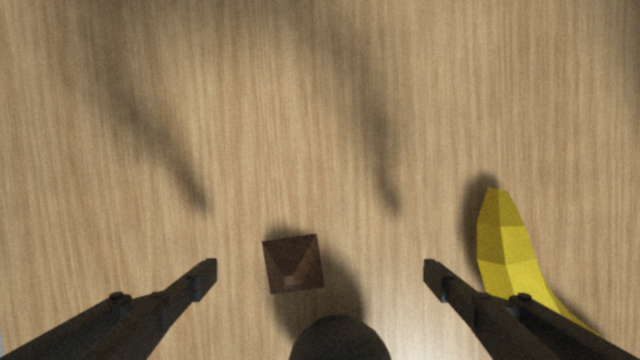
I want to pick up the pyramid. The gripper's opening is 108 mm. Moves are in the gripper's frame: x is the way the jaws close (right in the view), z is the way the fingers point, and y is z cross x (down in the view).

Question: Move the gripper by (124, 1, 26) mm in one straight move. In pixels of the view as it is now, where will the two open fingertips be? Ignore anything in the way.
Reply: (434, 255) and (611, 256)

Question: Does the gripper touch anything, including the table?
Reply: Yes.

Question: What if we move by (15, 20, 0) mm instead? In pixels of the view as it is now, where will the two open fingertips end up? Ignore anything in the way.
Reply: (246, 305) and (449, 306)
